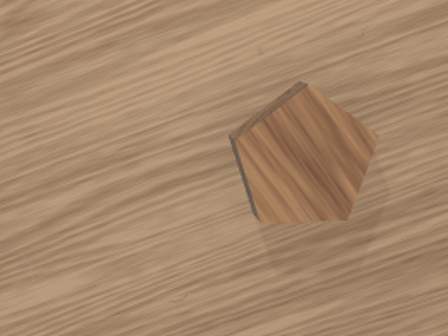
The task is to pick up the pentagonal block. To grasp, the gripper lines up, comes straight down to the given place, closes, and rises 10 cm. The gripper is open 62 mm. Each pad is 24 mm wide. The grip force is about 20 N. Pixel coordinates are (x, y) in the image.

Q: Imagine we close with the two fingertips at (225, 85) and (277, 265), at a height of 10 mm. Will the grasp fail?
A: No.
